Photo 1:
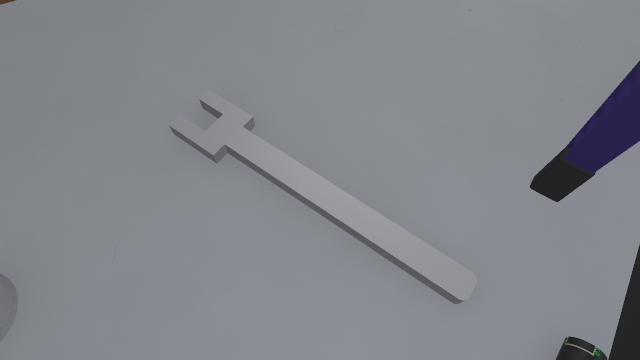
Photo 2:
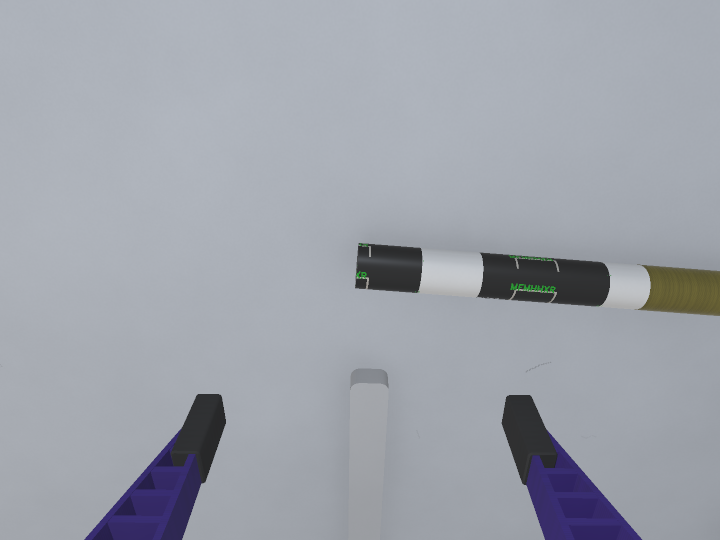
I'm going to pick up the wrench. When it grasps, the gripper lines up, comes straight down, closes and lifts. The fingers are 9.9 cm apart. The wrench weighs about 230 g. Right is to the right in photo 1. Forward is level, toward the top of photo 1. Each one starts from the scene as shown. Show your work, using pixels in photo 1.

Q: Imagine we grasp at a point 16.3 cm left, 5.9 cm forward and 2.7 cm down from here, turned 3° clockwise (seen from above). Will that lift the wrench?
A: Open fingertips: (91, 253) and (229, 127)
Their height above the table: 0.3 cm
Way in: a finger hits the wrench at (236, 125).
Answer: No

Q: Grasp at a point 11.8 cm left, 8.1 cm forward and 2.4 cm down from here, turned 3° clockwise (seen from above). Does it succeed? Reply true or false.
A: Open fingertips: (186, 213) and (303, 98)
Their height above the table: 0.5 cm
Way in: clear.
The fingers overlap it by 0.4 cm from their tips.
Width at the pads: 1.5 cm
Once gripped, the pads press on it head-on.
Weight: about 230 g
Center of mass: (301, 182), 3.6 cm horizontally from the middle of where it's gripped
The pads can hold that.
Answer: true

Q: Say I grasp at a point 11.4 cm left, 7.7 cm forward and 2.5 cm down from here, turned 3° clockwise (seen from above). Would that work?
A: Open fingertips: (194, 220) and (310, 104)
Their height above the table: 0.4 cm
Way in: clear.
The fingers overlap it by 0.5 cm from their tips.
Width at the pads: 1.5 cm
Once gripped, the pads press on it head-on.
Weight: about 230 g
Center of mass: (301, 182), 3.0 cm horizontally from the middle of where it's gripped
The pads can hold that.
Answer: Yes
